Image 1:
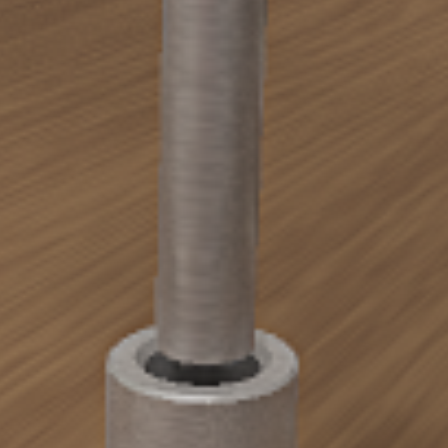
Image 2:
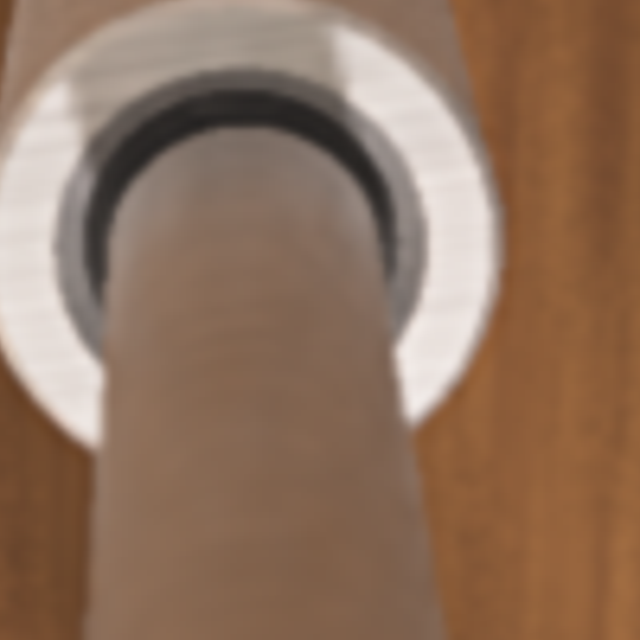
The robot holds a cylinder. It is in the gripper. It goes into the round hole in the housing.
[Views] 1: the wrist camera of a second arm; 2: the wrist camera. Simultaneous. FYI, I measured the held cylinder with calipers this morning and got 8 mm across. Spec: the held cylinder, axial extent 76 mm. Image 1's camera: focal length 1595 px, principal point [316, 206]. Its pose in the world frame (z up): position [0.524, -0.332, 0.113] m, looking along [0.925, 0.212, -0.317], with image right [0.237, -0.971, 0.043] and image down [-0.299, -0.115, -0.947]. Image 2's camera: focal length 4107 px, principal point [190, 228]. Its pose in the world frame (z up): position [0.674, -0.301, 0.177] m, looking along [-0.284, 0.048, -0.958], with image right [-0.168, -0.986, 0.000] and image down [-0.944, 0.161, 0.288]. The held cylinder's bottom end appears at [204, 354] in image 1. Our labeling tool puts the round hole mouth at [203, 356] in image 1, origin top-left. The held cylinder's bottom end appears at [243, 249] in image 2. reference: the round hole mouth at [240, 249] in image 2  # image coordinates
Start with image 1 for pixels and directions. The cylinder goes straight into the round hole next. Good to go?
Yes. It's lined up and straight, so push it straight in.
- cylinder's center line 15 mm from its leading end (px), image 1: [209, 179]
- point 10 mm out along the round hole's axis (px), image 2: [245, 356]
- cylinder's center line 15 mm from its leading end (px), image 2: [252, 410]
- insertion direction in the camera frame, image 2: [0.00, -0.29, 0.96]
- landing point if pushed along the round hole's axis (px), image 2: [243, 247]
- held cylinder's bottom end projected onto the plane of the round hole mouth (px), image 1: [204, 356]

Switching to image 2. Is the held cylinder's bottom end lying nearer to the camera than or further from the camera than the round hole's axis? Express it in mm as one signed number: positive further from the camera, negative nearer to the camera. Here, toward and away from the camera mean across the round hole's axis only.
-0.1
